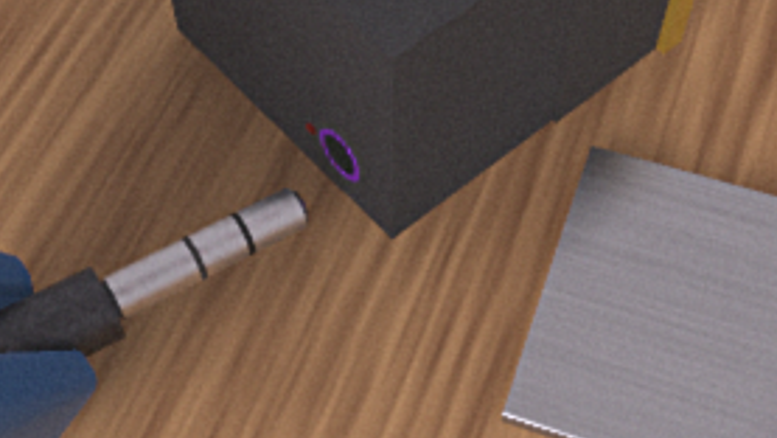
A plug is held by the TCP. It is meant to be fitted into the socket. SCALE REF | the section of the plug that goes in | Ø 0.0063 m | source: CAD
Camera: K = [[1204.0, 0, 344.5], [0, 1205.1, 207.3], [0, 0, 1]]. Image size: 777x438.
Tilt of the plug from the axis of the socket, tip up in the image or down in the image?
Down

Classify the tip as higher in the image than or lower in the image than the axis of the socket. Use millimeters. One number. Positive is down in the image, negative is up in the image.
3

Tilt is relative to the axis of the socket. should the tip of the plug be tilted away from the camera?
yes
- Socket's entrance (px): [339, 154]
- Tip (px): [301, 204]
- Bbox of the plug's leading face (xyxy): [293, 190, 308, 218]
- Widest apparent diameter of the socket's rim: 49 px
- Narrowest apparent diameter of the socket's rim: 17 px
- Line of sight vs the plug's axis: 75.6 deg
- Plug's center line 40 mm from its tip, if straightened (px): [62, 373]
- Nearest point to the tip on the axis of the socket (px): [292, 187]
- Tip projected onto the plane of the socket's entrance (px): [347, 171]
